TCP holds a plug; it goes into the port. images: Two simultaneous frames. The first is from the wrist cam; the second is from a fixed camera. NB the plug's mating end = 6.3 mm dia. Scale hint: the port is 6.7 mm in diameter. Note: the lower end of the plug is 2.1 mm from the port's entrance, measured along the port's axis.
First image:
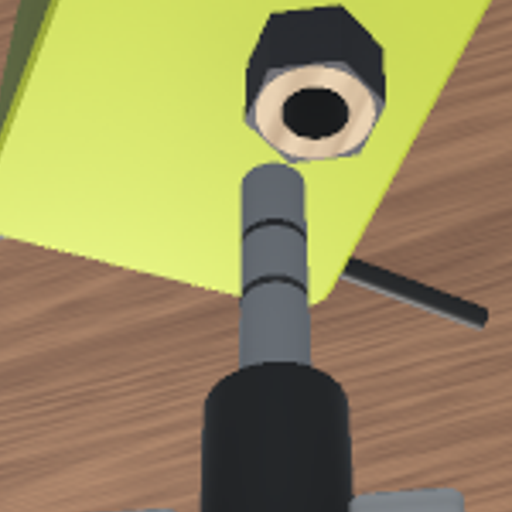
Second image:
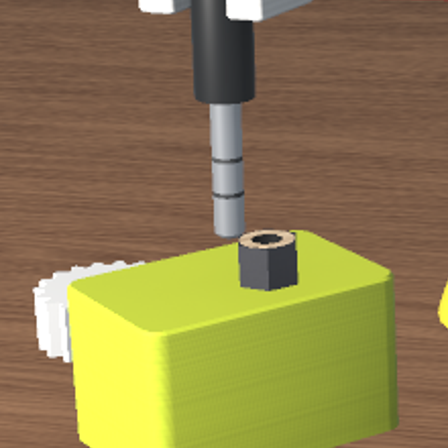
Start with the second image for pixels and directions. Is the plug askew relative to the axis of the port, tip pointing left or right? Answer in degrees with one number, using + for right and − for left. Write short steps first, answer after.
Tip at [229, 235]
30 mm back along its center line: [225, 96]
If it were straight, that would be at [221, 95]
The difference has a component of 3.1 px right
At about 4.93 px/mm, that's 3.1 / 4.93 = 0.6 mm
Its back end leans asin(0.6 / 30) = 1° that way, so its tip points left
Final answer: -1

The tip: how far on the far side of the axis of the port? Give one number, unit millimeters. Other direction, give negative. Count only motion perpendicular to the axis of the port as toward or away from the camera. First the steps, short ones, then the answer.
The second image: tip at [229, 235], port at [267, 239]
The first image: tip at [272, 180], port at [315, 113]
Let g be the gap along the axis, d the offset away from the second image's camera, and s the offset to the right in the second image
s ≈ -7.7 mm
In the second image it looks 1.2 mm out along the axis: 0.95 g + 0.32 d = 1.2
In the first image it looks 6.7 mm out along the axis: 0.64 g - 0.59 d - 0.49 s = 6.7
Solving: g = 2.1 mm, d = -2.6 mm
Final answer: -2.6
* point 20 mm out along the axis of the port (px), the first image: [315, 255]
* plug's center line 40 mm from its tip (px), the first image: [277, 504]
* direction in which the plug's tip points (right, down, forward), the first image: [-0.11, -0.61, 0.78]
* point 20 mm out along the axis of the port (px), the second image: [262, 147]
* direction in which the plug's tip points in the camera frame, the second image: [0.00, 0.94, 0.35]
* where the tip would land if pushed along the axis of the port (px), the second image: [230, 244]
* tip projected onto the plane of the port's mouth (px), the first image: [273, 166]

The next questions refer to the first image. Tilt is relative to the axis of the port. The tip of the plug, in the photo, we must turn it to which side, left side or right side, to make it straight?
right
